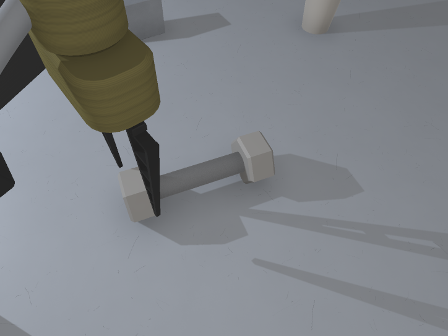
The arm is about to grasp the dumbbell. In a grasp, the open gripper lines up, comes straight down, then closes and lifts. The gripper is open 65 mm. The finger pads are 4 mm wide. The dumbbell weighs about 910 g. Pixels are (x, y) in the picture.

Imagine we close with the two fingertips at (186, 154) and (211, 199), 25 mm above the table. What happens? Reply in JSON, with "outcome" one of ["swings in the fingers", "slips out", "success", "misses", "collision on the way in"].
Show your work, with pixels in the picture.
Way in: clear.
The fingers overlap it by 13 mm from their tips.
Width at the pads: 23 mm
Once gripped, the pads press on it about 5° from head-on.
Weight: about 910 g
Center of mass: (198, 175), 1 mm horizontally from the middle of where it's gripped
The pads can hold that.
Answer: {"outcome": "success"}
